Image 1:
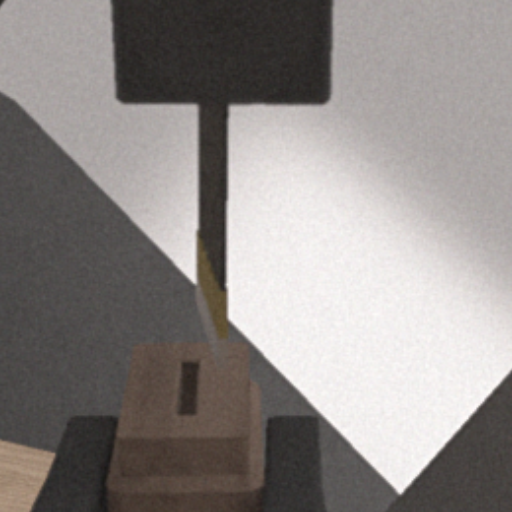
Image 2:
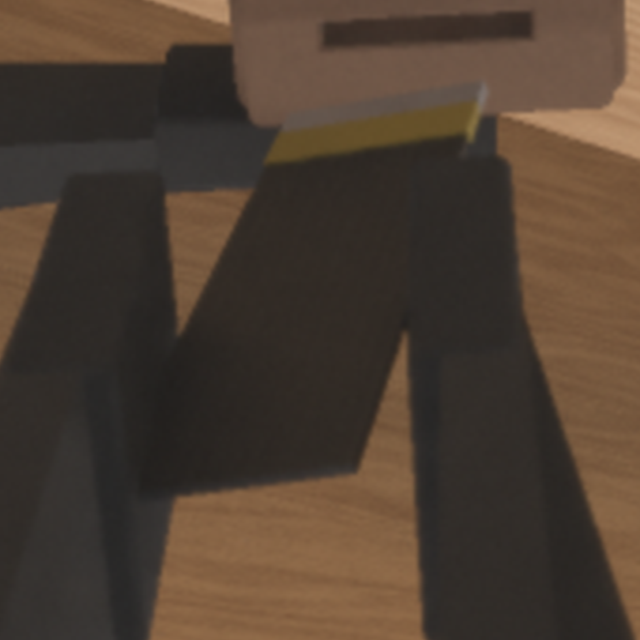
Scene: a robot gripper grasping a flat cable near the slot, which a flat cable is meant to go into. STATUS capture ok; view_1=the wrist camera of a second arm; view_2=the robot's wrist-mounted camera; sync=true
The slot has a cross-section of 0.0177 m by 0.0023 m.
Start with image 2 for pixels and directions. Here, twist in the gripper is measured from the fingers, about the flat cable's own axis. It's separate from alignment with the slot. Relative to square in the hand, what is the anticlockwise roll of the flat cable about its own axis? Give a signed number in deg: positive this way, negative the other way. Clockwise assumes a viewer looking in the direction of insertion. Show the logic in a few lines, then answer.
Across its tip, its midline runs from [291, 119] to [485, 86]
Square in the fingers, that would run from [287, 101] to [488, 104]
So it's rolled about 11° anticlockwise
Answer: 11
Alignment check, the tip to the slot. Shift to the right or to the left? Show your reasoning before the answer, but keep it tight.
Tip at [387, 103], slot at [426, 30]
Gap along the axis ≈ 8.0 mm
Pushed straight in, it lands at [389, 69]
Its miss has a component of 36.5 px to the left
Scale that way ≈ 11.96 px/mm
Offset = 36.5 / 11.96 = 3.1 mm
Answer: Right
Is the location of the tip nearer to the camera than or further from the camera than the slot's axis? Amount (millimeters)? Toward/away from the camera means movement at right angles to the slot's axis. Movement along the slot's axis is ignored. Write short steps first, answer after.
Image 2: tip at [387, 103], slot at [426, 30]
Image 1: tip at [211, 335], slot at [187, 386]
Let g be the gap along the axis, d the offset away from image 2's camera, and s the offset to the right in image 2
s ≈ -3.0 mm
In image 2 it looks 5.9 mm out along the axis: 0.33 g + 0.95 d + 0.02 s = 5.9
In image 1 it looks 6.0 mm out along the axis: 0.93 g - 0.05 d + 0.38 s = 6.0
Solving: g = 7.9 mm, d = 3.5 mm
Answer: Further, 3.5 mm
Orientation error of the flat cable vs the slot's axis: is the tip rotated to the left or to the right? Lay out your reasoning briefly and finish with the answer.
Tip at [387, 103]
50 mm back along its center line: [259, 407]
If it were straight, that would be at [374, 381]
The difference has a component of 115.1 px to the left
At about 15.69 px/mm, that's 115.1 / 15.69 = 7.3 mm
Its back end leans asin(7.3 / 50) = 8° that way, so its tip points to the right
Answer: Right
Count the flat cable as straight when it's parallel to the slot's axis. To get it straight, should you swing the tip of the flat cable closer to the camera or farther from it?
farther
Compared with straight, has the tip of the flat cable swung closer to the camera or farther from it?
closer
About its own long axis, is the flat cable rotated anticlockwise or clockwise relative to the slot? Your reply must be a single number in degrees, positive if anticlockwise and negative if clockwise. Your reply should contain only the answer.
10
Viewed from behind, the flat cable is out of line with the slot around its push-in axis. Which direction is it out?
Counterclockwise
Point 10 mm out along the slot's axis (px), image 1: [184, 310]
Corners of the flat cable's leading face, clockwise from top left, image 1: [196, 303], [205, 302], [227, 369], [218, 369]
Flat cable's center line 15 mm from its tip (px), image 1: [212, 218]
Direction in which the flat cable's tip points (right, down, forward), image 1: [-0.04, 0.81, 0.59]
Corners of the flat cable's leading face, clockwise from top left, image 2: [289, 112], [484, 80], [487, 93], [292, 125]
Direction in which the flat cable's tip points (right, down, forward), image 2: [0.14, -0.47, 0.87]
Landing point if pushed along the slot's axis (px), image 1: [213, 396]
